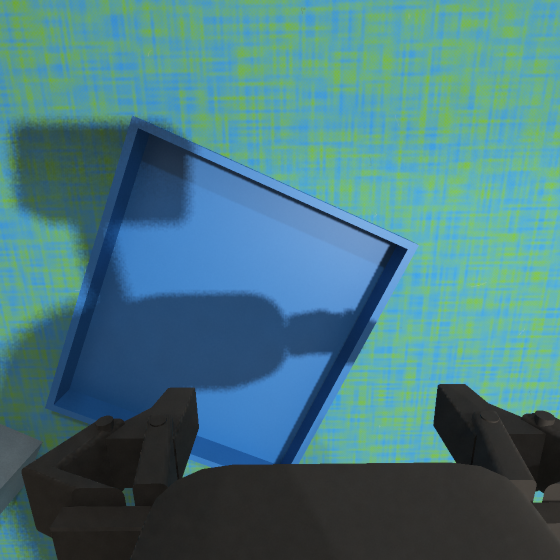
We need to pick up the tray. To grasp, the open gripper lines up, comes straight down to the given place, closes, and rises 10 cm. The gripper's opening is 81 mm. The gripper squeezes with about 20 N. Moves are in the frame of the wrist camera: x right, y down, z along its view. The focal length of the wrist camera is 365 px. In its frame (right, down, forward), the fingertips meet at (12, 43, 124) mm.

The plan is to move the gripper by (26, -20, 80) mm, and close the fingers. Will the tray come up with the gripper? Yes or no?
Yes

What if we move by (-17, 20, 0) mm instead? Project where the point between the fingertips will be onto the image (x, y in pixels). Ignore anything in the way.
(264, 465)

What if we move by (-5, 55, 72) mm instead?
(294, 463)

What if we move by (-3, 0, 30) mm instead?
(302, 382)

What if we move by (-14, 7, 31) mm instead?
(275, 397)
